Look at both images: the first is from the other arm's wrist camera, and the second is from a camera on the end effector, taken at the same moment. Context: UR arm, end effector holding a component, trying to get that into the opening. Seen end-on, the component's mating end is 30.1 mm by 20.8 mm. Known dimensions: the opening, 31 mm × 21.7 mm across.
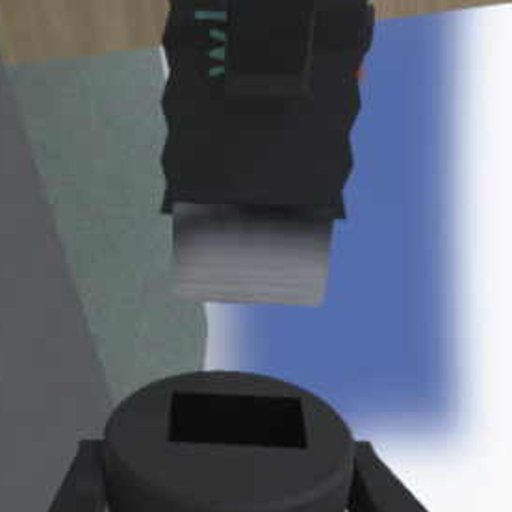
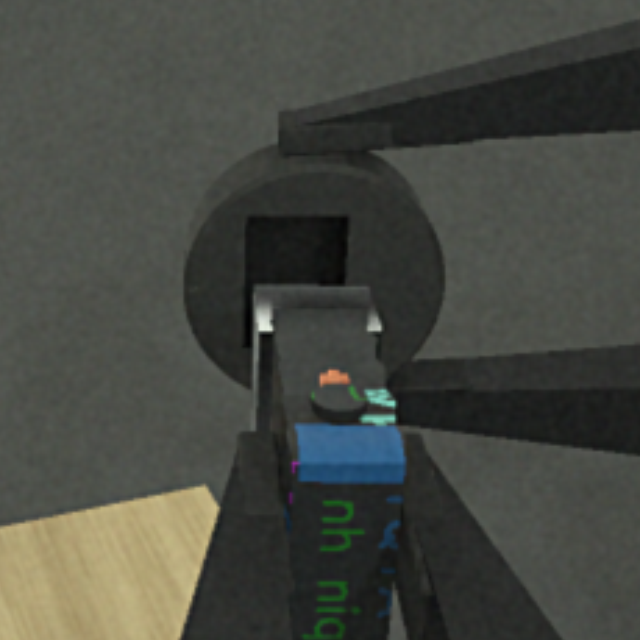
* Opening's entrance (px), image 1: (236, 418)
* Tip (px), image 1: (245, 284)
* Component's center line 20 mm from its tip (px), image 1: (251, 191)
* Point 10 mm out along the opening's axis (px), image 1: (238, 381)
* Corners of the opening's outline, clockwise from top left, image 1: (172, 391), (300, 397), (308, 449), (166, 441)
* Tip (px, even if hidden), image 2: (307, 355)
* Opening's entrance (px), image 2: (294, 283)
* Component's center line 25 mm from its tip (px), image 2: (318, 421)
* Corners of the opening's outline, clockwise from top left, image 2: (245, 215), (349, 215), (341, 348), (242, 347)
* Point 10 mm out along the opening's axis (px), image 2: (298, 303)
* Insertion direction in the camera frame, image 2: [0.02, -0.46, 0.89]
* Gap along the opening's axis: 34 mm
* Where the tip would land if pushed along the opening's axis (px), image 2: (294, 283)
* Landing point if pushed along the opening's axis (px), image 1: (236, 418)
